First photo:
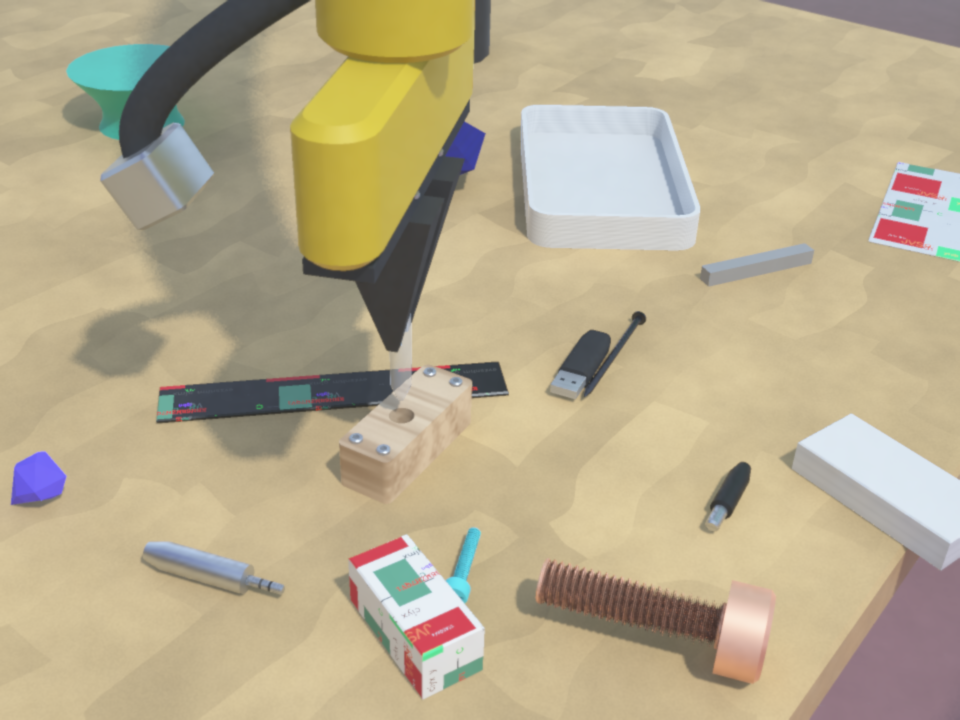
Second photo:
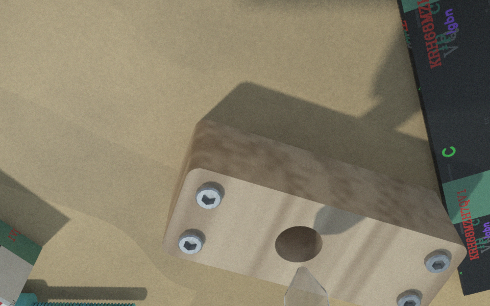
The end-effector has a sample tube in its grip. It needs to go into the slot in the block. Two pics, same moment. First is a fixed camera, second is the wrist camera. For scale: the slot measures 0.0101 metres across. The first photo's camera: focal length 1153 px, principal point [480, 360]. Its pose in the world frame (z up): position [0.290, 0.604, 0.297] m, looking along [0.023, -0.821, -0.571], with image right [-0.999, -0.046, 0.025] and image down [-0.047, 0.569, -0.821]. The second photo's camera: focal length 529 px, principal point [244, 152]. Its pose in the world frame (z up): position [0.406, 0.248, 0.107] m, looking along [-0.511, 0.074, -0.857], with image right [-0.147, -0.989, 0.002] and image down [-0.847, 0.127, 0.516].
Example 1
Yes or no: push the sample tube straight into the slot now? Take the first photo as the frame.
Yes. It's lined up and straight, so slide it straight in.
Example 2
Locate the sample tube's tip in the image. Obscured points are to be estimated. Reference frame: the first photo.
[401, 399]
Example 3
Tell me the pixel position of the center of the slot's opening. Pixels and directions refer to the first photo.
[401, 415]
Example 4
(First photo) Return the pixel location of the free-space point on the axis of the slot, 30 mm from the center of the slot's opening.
[400, 352]
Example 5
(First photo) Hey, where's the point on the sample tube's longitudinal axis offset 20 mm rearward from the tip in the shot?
[400, 357]
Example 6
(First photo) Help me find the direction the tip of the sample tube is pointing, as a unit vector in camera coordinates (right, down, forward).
[-0.03, 0.82, 0.57]
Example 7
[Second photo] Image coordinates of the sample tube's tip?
[302, 270]
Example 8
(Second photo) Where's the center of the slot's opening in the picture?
[298, 244]
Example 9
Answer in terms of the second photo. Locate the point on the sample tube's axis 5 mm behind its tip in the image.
[304, 288]
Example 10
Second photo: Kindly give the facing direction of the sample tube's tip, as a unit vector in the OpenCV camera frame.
[0.00, -0.52, 0.85]
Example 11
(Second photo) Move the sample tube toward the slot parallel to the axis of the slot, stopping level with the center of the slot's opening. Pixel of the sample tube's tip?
[298, 244]
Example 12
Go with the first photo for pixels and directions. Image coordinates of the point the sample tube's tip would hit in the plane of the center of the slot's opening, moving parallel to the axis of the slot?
[401, 415]
